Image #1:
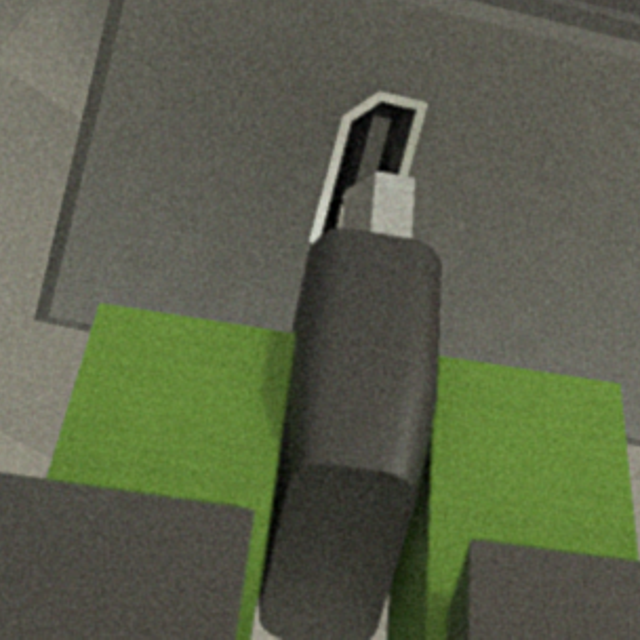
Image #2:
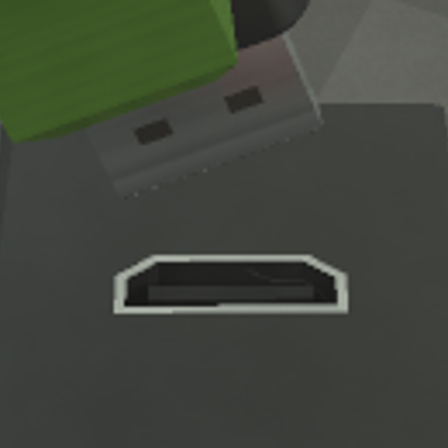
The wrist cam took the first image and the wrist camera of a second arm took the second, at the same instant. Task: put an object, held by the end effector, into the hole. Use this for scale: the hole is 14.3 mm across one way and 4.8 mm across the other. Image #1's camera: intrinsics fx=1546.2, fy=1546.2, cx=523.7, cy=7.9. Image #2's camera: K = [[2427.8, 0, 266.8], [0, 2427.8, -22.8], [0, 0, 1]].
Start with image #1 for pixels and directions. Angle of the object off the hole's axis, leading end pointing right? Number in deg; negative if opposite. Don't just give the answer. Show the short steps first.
Leading end at [365, 246]
20 mm back along its center line: [344, 462]
If it were straight, that would be at [371, 364]
The difference has a component of 32.8 px left
At about 16.83 px/mm, that's 32.8 / 16.83 = 1.9 mm
Its back end leans asin(1.9 / 20) = 5° that way, so its leading end points right
Answer: 5
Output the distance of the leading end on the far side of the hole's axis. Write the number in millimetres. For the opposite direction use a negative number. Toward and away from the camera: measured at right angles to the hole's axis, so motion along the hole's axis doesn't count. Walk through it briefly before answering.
Image #1: leading end at [365, 246], hole at [364, 187]
Image #2: leading end at [220, 146], hole at [231, 283]
Let g be the gap along the axis, d the offset away from image #1's camera, and s the offset to the right in image #1
s ≈ -0.2 mm
In image #1 it looks 4.2 mm out along the axis: 0.31 g + 0.95 d = 4.2
In image #2 it looks 8.9 mm out along the axis: 0.77 g - 0.2 d - 0.6 s = 8.9
Solving: g = 11.6 mm, d = 0.6 mm
Answer: 0.6
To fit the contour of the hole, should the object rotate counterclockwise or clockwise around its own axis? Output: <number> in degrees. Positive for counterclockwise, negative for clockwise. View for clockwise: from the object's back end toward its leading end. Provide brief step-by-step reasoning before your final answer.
Across its leading end, its midline runs from [334, 241] to [395, 251]
Matched to the hole, that would run from [334, 240] to [395, 253]
So it's rolled about 4° counterclockwise
Answer: -4
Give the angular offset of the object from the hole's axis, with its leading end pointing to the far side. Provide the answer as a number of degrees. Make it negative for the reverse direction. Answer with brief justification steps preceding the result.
If it were straight, the object would be seen about 20° from end-on
It's seen about 41° from end-on
Its back end leans 41 - 20 = 21° to the far side, so its leading end points to the near side
Answer: -21
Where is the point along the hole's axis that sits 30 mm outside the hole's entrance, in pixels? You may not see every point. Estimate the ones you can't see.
[373, 342]
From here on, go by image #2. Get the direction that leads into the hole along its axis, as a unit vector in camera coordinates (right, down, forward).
[-0.01, 0.85, 0.53]
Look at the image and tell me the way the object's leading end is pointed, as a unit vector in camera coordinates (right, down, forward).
[0.35, 0.79, 0.51]
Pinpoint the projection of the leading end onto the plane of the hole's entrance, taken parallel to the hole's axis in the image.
[220, 283]
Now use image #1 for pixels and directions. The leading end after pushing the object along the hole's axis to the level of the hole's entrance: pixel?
[362, 195]
